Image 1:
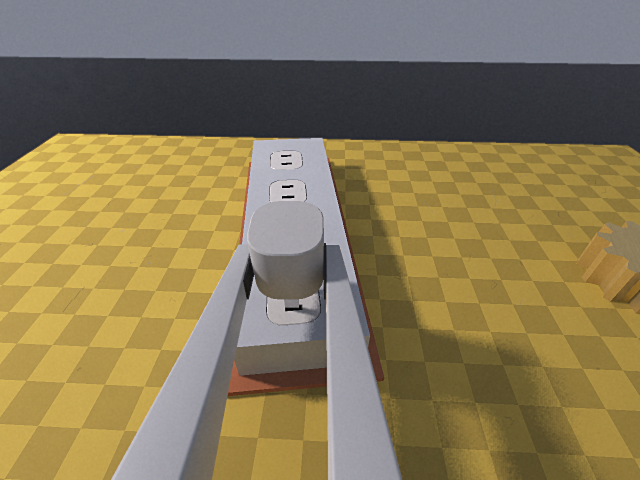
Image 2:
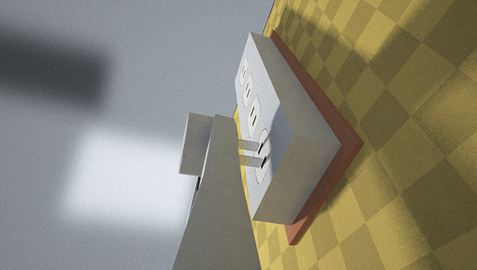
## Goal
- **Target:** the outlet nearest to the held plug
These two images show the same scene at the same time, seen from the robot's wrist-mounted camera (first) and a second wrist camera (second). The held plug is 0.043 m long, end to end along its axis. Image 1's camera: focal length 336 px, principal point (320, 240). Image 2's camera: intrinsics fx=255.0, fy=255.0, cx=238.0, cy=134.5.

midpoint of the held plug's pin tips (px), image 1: (293, 295)
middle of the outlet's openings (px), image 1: (293, 296)
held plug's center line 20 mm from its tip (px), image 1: (290, 265)
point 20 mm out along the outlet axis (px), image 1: (290, 266)
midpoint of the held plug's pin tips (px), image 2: (259, 154)
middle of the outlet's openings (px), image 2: (261, 155)
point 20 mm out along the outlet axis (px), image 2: (227, 148)
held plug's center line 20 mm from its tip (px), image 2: (225, 149)
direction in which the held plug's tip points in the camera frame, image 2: [0.96, 0.17, 0.23]
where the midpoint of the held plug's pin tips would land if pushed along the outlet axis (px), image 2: (261, 155)
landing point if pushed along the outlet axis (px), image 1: (293, 296)

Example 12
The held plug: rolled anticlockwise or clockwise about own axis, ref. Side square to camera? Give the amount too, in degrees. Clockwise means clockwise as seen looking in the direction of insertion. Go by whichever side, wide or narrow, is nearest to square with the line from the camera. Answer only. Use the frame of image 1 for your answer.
clockwise, 8°

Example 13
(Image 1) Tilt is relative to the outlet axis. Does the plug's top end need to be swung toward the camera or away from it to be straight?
The top end needs to be swung away from the camera.

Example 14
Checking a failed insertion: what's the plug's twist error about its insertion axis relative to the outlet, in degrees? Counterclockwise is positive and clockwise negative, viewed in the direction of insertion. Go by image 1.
-6°

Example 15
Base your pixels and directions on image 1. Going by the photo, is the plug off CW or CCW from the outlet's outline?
It's off 6° CW.

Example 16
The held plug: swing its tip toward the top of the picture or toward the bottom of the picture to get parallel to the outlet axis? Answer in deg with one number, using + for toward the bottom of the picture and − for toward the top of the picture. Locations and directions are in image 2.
2
